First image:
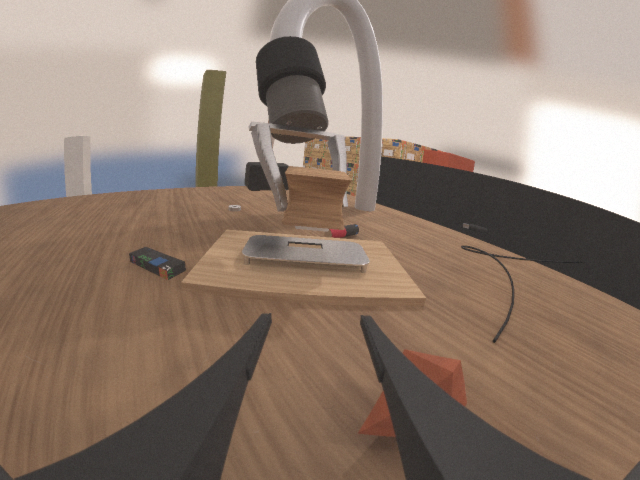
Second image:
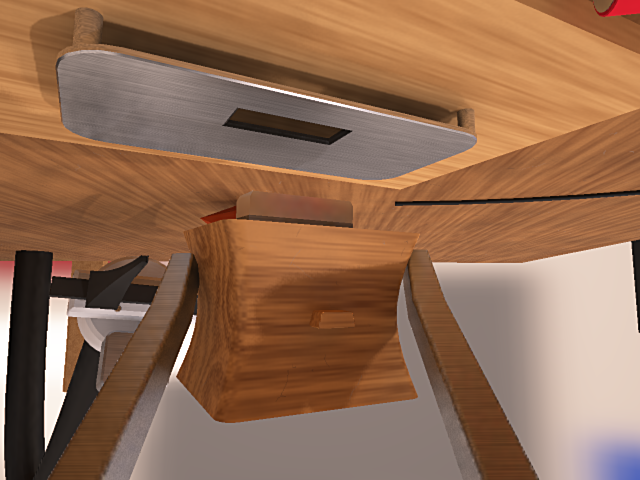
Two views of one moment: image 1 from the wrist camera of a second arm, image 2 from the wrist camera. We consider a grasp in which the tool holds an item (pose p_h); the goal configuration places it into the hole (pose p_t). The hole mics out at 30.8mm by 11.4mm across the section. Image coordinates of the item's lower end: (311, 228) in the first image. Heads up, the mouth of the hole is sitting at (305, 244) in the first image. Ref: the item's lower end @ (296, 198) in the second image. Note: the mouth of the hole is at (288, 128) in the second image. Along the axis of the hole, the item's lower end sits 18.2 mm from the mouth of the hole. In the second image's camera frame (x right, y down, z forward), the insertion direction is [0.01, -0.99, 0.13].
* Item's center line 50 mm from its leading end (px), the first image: (317, 173)
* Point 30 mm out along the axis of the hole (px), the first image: (307, 213)
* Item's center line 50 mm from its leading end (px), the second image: (290, 381)
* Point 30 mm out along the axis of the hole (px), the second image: (286, 238)
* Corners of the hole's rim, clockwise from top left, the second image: (239, 109), (348, 131), (328, 143), (226, 125)
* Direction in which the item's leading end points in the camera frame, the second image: [0.03, -1.00, 0.07]
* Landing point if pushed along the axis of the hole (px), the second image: (296, 135)
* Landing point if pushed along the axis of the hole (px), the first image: (309, 246)
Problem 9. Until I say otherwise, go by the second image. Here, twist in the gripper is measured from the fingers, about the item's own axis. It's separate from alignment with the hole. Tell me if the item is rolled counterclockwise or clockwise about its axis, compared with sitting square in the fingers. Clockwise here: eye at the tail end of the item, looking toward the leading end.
Clockwise
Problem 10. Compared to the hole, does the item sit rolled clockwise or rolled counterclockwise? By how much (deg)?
Clockwise, 1°
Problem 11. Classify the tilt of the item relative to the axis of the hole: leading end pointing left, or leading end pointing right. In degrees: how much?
Right, 1°
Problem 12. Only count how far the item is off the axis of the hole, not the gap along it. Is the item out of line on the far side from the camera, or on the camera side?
On the far side from the camera, 5.5 mm.
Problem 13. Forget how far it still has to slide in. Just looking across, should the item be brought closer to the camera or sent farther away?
closer
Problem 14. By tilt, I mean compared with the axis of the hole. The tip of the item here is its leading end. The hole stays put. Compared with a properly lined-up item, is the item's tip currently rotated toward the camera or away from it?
The tip is rotated 4° toward the camera.
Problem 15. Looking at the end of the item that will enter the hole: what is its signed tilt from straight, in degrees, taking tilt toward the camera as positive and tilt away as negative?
4°
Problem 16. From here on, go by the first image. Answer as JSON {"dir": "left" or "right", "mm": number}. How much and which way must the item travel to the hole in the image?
{"dir": "left", "mm": 4.5}
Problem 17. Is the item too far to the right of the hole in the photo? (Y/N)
Y
